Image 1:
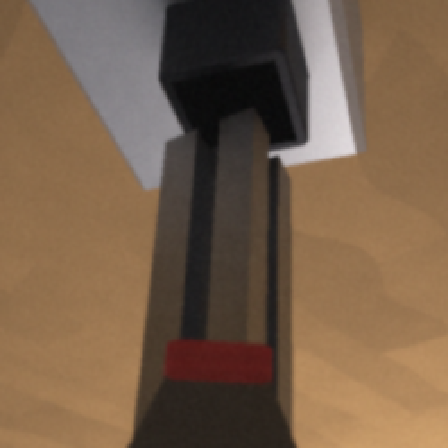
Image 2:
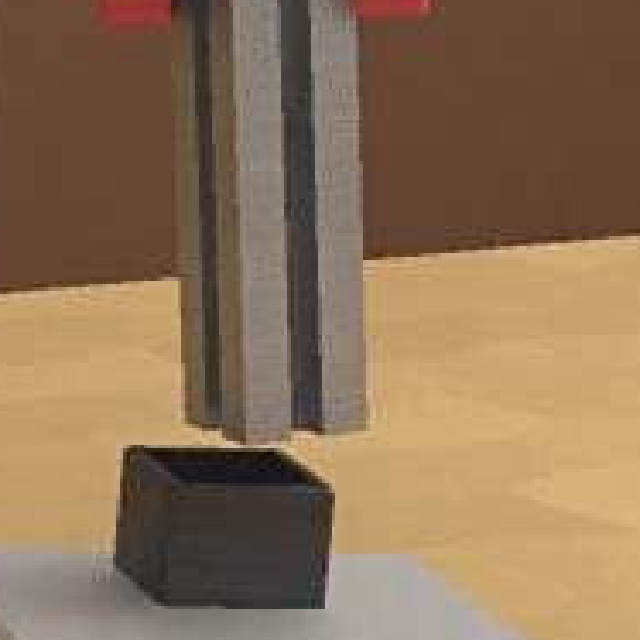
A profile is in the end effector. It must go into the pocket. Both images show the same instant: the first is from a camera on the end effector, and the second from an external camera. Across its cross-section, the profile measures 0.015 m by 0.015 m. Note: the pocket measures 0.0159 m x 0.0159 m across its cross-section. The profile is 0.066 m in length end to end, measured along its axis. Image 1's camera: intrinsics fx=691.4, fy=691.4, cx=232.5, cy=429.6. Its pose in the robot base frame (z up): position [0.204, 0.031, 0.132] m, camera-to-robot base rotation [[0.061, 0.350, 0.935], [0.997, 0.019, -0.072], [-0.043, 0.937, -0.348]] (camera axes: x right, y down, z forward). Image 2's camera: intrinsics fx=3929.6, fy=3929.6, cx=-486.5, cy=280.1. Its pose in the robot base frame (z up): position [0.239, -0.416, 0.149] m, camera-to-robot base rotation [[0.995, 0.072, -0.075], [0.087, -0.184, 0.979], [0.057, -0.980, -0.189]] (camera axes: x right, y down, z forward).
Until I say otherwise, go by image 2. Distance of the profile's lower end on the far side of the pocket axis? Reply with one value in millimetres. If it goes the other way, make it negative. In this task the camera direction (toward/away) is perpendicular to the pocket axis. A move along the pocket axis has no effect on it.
-0.6

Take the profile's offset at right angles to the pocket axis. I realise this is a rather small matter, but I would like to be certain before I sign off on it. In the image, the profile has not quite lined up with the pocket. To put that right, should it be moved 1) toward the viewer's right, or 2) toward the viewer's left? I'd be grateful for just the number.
2

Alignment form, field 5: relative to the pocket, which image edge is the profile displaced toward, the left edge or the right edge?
Right edge

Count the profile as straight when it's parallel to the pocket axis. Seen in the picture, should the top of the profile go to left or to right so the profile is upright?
right

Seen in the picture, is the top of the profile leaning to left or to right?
left

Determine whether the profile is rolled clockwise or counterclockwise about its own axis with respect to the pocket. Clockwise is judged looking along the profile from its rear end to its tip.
counterclockwise

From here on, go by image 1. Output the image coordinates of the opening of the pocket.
(237, 112)

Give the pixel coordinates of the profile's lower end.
(230, 161)

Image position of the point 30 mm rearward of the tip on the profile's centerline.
(222, 313)

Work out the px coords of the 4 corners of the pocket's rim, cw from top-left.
(170, 82), (275, 59), (297, 140), (205, 157)

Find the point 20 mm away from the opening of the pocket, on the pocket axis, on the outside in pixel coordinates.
(231, 219)

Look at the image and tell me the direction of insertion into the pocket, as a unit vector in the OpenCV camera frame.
[0.04, -0.94, 0.35]

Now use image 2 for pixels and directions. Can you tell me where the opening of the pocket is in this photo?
(228, 466)

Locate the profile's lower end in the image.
(275, 427)

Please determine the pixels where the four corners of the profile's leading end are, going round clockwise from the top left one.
(184, 423), (302, 408), (367, 430), (246, 447)

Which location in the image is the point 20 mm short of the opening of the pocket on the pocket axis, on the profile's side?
(244, 293)

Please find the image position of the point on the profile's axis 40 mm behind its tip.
(263, 74)

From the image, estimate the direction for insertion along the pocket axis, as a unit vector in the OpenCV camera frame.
[-0.06, 0.98, 0.19]

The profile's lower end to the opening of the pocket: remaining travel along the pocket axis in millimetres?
5.2 mm

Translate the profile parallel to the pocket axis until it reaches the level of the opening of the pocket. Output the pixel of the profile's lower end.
(270, 472)

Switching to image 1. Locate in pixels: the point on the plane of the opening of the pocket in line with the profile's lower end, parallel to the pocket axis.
(231, 135)

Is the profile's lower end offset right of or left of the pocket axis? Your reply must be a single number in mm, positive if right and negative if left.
-0.7

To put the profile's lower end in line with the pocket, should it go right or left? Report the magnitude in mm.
right, 0.7 mm
